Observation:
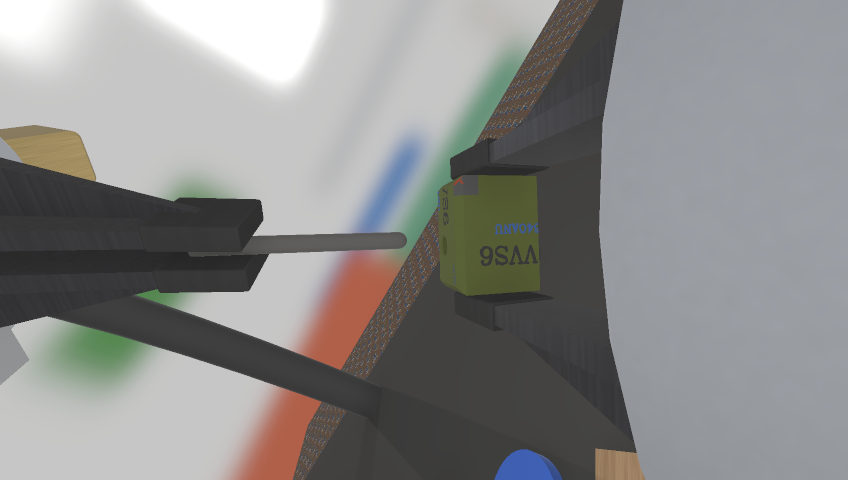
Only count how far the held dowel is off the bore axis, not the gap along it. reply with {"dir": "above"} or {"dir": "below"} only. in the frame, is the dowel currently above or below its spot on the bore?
{"dir": "above"}
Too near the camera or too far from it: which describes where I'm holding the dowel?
Too near the camera.
